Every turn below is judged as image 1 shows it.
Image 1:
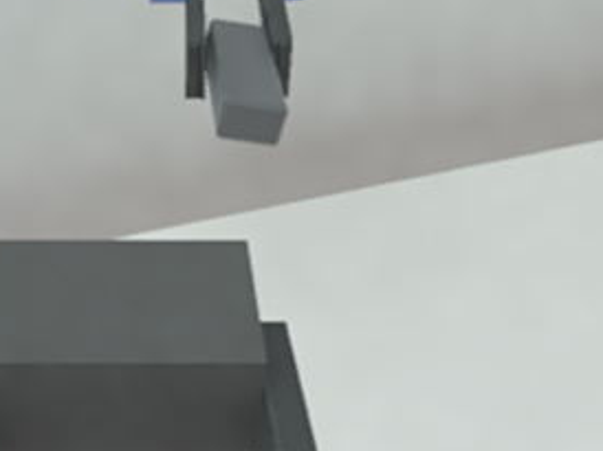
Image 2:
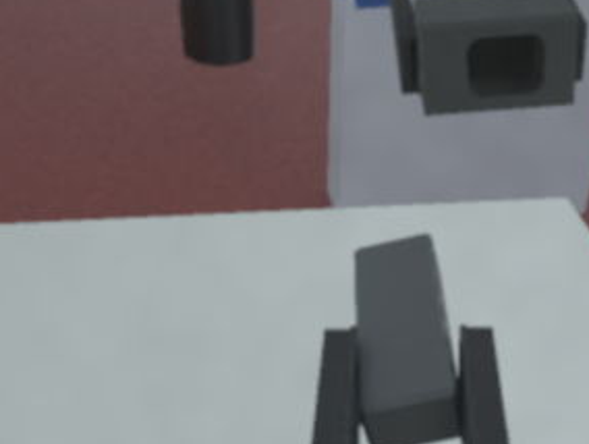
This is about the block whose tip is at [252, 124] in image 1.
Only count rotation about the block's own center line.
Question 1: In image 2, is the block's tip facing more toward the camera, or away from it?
Away
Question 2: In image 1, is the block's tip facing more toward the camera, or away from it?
Toward
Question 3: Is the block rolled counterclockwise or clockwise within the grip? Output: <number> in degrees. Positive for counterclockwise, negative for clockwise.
-12
